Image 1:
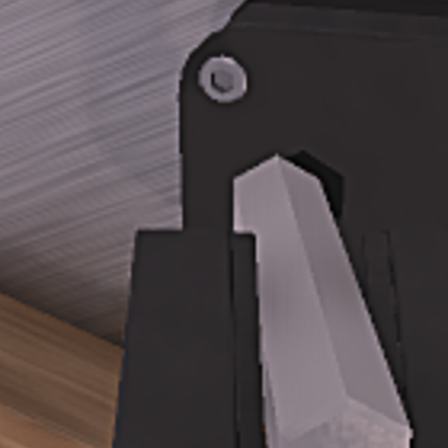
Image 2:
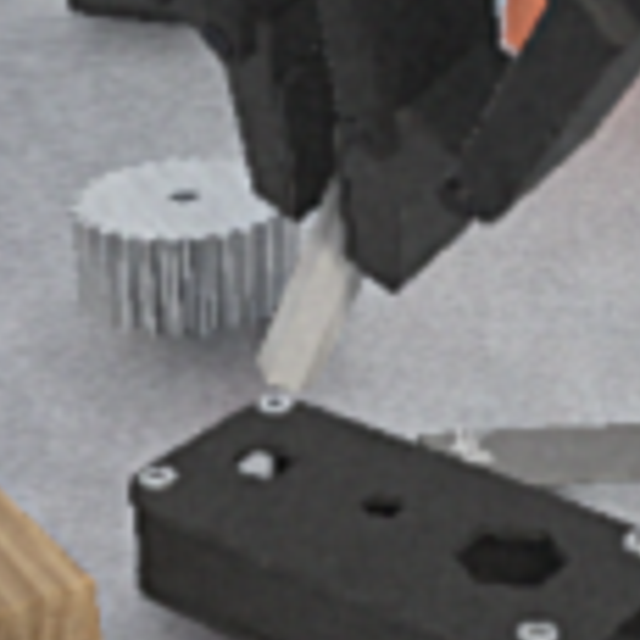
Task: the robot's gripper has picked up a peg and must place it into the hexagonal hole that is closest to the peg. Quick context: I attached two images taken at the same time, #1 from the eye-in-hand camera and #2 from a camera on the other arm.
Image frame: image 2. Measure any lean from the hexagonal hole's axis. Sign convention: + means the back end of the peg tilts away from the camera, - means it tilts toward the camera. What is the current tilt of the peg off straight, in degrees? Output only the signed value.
-7
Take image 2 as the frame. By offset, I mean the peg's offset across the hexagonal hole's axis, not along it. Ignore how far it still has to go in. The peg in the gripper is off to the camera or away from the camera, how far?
Away from the camera, 3.1 mm.
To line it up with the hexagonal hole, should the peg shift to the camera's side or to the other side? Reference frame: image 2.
the camera's side
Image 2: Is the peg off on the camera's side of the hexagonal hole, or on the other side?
the other side
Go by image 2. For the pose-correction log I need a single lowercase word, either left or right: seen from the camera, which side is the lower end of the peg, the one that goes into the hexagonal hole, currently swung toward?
left
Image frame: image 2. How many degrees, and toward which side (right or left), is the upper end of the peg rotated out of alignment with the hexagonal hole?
20° to the right
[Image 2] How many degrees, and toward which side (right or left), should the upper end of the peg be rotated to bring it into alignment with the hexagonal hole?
20° to the left
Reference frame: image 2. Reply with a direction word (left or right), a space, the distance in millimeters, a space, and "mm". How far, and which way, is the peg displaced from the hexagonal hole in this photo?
right 3.2 mm
